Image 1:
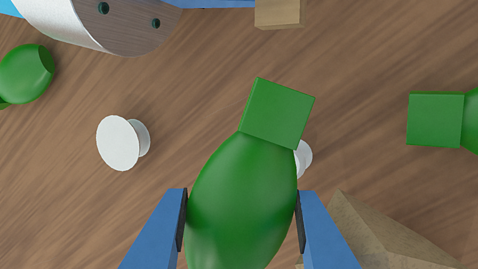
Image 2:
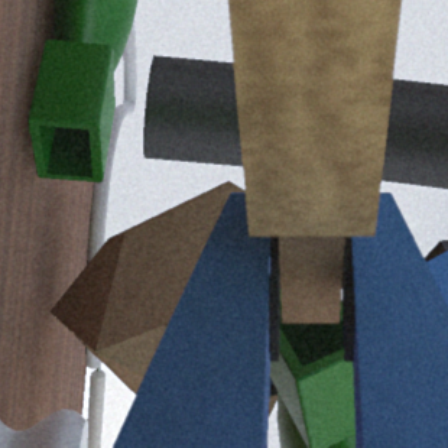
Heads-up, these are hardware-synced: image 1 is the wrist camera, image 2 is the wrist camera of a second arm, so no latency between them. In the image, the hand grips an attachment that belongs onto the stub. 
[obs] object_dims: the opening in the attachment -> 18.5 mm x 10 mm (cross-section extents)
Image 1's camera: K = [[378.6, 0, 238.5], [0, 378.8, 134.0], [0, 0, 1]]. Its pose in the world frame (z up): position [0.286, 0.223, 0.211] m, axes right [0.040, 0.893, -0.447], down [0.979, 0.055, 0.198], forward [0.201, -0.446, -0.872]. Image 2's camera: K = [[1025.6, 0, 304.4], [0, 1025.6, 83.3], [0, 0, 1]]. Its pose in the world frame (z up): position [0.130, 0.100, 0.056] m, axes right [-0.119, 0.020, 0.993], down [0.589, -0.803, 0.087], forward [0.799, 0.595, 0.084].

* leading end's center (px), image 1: [284, 87]
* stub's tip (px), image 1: [280, 26]
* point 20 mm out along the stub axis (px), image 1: [278, 81]
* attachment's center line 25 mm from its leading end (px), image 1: [261, 149]
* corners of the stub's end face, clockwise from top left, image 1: [254, 26], [299, 23], [305, 27], [263, 30]
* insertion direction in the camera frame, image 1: [0.01, -1.00, -0.10]
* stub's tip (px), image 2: [310, 271]
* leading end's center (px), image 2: [307, 317]
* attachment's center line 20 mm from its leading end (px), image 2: [320, 389]
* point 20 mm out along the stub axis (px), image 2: [310, 323]
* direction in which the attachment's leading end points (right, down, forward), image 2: [-0.13, -0.80, -0.59]
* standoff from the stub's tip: 22 mm
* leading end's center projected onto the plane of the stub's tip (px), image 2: [307, 259]
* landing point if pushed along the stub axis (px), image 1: [285, 26]

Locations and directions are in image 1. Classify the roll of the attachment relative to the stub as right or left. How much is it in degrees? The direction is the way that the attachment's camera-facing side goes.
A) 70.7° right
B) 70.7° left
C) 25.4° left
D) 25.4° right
D

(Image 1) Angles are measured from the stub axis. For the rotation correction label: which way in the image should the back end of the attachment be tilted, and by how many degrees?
Right, 18.5°

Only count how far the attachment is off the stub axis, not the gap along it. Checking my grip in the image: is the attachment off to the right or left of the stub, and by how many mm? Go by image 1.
Right, 2 mm

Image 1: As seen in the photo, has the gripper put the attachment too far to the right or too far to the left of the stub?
It has put it too far to the right.

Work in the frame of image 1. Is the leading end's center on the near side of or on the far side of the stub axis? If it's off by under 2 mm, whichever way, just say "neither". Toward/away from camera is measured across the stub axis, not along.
neither
